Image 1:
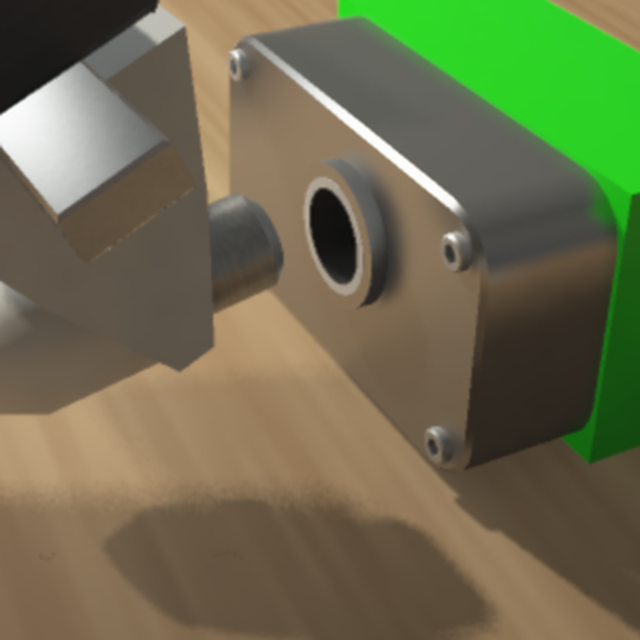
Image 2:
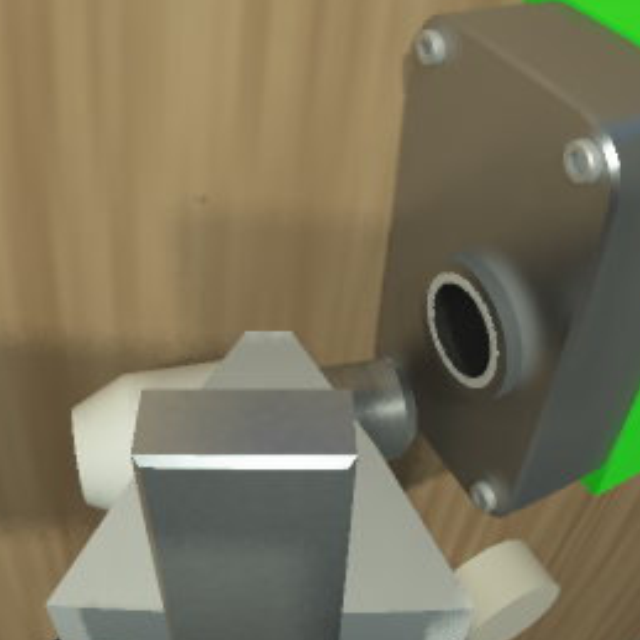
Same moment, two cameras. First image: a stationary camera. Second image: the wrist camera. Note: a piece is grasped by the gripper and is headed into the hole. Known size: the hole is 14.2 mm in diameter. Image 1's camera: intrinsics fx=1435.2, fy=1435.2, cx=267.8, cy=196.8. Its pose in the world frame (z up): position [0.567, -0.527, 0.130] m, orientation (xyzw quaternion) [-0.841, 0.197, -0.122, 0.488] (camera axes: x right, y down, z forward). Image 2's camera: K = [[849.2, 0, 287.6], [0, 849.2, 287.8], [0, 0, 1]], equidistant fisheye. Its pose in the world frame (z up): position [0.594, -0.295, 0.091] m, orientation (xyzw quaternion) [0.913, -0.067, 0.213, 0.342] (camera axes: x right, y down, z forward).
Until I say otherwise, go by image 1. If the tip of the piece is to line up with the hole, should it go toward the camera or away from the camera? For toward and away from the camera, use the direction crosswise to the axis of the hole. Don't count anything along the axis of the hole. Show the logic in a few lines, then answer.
Image 1: tip at [266, 233], hole at [332, 236]
Image 2: tip at [404, 405], hole at [460, 330]
Let g be the gap along the axis, d the offset away from image 1's camera, and s the offset downward in image 1
s ≈ -2.6 mm
In image 1 it looks 8.5 mm out along the axis: 0.9 g + 0.43 d = 8.5
In image 2 it looks 6.9 mm across the axis (down is positive): -0.96 d - 0.29 s = 6.9
Solving: g = 12.5 mm, d = -6.4 mm
Final answer: Away
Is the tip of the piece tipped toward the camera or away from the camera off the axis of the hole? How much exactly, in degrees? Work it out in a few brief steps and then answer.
If it were straight, the piece would be seen about 67° from end-on
It's seen about 75° from end-on
Its back end leans 75 - 67 = 8° away from the camera, so its tip points toward the camera
Final answer: 8° toward
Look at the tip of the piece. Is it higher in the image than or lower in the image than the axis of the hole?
Higher
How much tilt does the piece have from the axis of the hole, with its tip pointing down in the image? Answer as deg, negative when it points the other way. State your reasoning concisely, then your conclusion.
Tip at [266, 233]
30 mm back along its center line: [61, 326]
If it were straight, that would be at [54, 286]
The difference has a component of 40.1 px down in the image
At about 7.87 px/mm, that's 40.1 / 7.87 = 5.1 mm
Its back end leans asin(5.1 / 30) = 10° that way, so its tip points up in the image
Final answer: -10
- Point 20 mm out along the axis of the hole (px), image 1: [204, 269]
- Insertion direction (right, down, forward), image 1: [0.89, -0.21, 0.40]
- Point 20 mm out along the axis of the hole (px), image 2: [336, 374]
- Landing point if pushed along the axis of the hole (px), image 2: [478, 376]
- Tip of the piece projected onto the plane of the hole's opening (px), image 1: [348, 213]
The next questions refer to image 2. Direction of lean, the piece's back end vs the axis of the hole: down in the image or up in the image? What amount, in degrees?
10° up
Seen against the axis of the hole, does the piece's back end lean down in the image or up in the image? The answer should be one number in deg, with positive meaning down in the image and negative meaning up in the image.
-10
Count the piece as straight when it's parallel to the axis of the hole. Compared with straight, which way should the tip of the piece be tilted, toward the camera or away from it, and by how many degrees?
Away from the camera, 7°
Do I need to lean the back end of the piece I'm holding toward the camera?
Yes.
